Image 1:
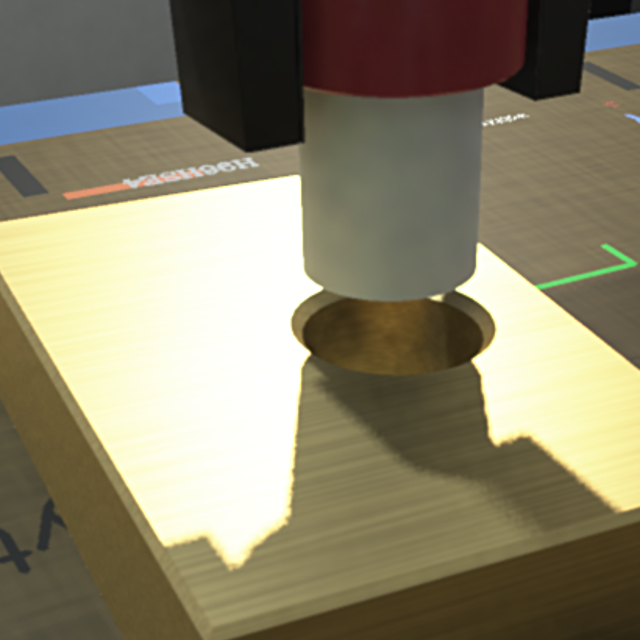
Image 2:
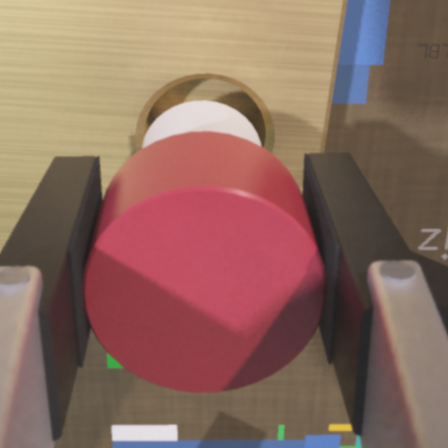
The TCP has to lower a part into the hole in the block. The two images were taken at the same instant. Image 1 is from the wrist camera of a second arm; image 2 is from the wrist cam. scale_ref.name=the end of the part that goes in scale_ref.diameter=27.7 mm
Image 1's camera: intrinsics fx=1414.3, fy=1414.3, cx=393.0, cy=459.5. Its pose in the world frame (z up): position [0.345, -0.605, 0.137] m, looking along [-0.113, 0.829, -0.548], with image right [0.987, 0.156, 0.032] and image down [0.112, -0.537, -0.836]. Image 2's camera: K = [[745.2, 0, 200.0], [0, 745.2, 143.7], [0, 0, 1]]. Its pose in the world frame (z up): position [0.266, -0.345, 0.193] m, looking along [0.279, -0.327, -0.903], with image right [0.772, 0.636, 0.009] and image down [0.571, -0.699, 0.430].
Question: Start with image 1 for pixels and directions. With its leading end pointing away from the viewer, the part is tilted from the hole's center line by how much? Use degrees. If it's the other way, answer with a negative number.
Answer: -2
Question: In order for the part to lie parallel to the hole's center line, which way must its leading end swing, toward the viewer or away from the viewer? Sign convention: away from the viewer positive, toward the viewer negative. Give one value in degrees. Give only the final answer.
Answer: +2
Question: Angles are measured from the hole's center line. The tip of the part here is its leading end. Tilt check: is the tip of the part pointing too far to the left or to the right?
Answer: right
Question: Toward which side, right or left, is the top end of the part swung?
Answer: left
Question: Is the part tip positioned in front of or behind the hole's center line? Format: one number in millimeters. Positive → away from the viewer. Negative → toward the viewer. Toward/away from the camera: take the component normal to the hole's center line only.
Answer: -0.4
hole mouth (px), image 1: (393, 323)
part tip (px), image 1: (389, 264)
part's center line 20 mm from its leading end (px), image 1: (390, 141)
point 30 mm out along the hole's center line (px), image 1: (399, 146)
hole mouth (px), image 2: (205, 139)
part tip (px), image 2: (201, 158)
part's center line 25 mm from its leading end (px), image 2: (202, 208)
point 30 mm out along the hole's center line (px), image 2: (207, 201)
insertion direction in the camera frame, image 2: [-0.01, -0.43, 0.90]
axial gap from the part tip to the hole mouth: 10.6 mm
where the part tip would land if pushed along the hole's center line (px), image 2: (201, 138)
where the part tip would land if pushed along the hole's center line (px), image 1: (387, 324)
